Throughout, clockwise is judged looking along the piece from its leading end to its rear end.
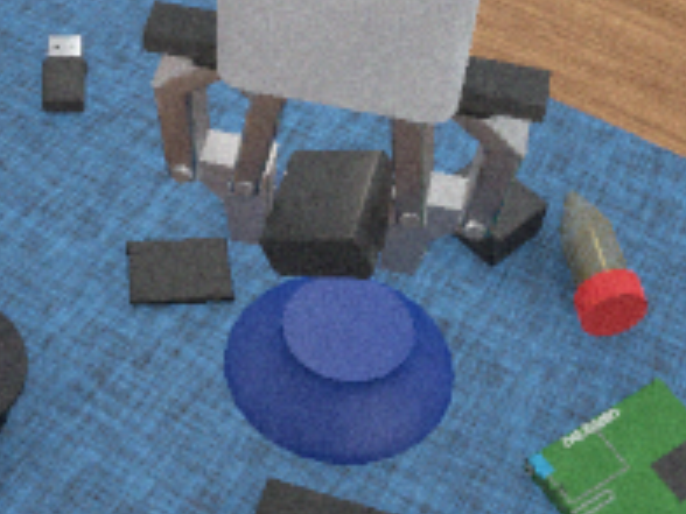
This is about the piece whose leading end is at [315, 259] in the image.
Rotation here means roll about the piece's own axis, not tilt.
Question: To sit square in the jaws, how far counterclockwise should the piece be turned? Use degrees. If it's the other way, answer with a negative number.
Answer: -21
